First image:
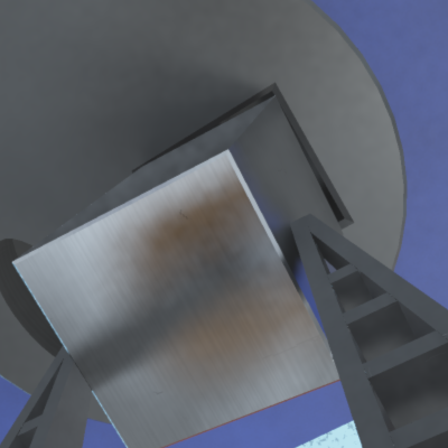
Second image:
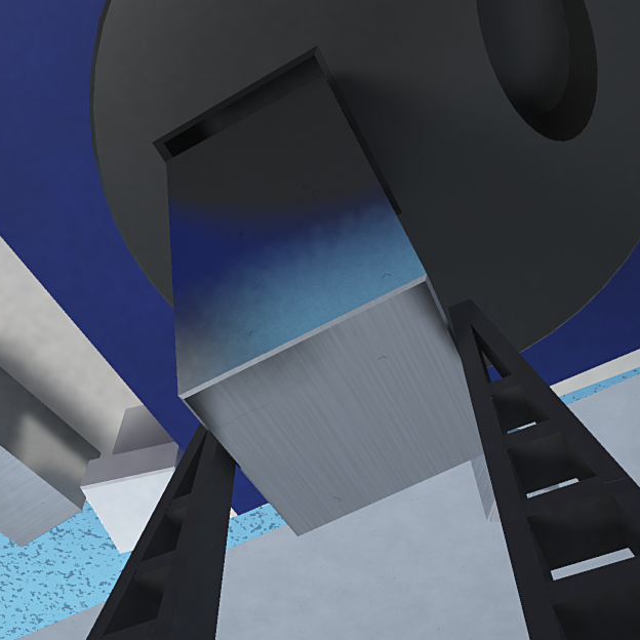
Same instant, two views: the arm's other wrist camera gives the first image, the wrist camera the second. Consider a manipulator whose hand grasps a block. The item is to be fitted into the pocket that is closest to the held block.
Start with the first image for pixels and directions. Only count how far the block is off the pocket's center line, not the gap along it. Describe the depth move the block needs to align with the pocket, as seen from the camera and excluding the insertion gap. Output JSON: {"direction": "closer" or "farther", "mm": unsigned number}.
{"direction": "farther", "mm": 1}

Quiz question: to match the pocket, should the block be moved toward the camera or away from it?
Away from it

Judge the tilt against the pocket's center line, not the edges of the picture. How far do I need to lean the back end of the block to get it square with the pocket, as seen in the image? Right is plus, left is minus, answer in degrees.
8.4°

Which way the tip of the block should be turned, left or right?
It should be turned to the left.

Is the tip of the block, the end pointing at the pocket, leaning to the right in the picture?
Yes

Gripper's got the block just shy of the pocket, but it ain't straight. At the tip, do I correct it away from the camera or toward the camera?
Toward

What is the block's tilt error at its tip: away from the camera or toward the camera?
The tip is off by 5.6° away from the camera.

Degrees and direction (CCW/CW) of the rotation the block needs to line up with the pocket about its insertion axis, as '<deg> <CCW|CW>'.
2.7 CCW

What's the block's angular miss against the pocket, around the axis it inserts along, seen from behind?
2.7 degrees clockwise
